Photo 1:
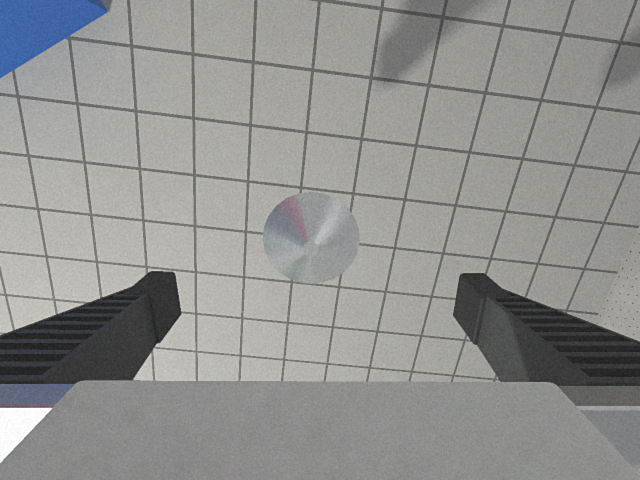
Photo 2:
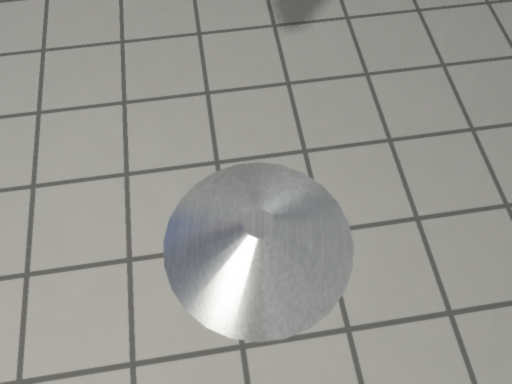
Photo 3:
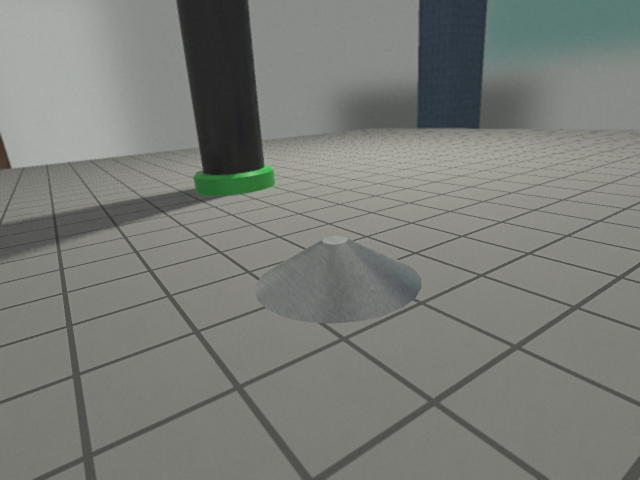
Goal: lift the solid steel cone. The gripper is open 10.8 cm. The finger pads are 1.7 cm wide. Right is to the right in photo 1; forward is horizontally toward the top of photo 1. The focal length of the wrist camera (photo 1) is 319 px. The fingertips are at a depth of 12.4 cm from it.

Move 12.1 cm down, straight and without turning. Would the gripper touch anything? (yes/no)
no

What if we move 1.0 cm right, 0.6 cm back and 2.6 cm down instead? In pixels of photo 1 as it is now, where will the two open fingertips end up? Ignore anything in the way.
(225, 278) and (452, 279)

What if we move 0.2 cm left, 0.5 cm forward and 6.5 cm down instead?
(221, 230) and (408, 231)

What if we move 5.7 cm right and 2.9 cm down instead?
(323, 263) and (549, 265)

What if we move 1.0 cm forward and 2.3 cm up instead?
(144, 302) and (489, 303)

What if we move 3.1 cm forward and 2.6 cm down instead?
(193, 201) and (441, 203)

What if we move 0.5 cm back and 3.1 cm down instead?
(206, 272) and (428, 273)

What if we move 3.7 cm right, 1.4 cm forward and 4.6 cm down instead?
(285, 225) and (495, 227)

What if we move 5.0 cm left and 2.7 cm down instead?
(96, 265) and (326, 267)
